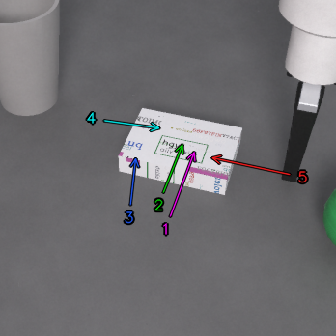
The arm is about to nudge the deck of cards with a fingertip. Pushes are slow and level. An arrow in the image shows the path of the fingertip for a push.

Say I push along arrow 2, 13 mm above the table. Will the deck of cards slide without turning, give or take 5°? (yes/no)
yes
